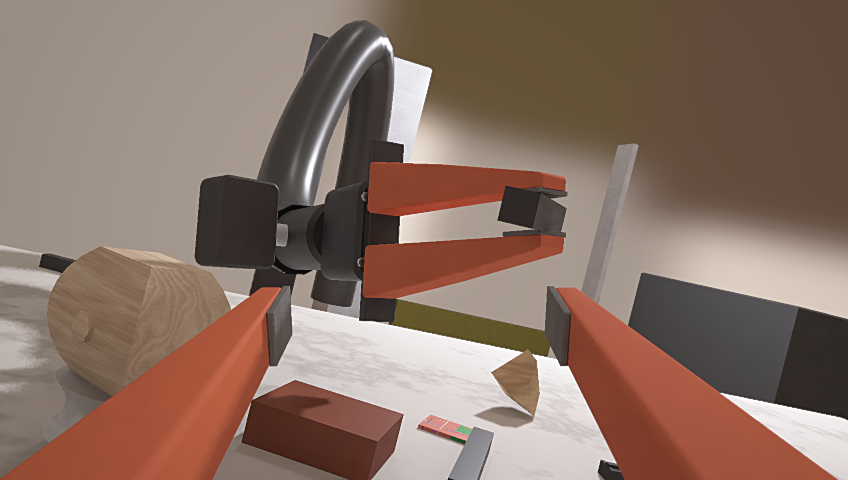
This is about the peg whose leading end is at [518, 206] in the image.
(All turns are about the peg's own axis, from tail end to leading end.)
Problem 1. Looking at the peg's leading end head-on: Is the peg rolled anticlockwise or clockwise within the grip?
clockwise

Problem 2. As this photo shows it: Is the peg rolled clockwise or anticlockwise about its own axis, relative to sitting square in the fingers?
clockwise

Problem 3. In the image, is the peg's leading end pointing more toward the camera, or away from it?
toward

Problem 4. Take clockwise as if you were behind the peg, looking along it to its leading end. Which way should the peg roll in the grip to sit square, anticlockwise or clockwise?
clockwise

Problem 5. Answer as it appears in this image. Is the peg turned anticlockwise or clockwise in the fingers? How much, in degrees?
clockwise, 12°
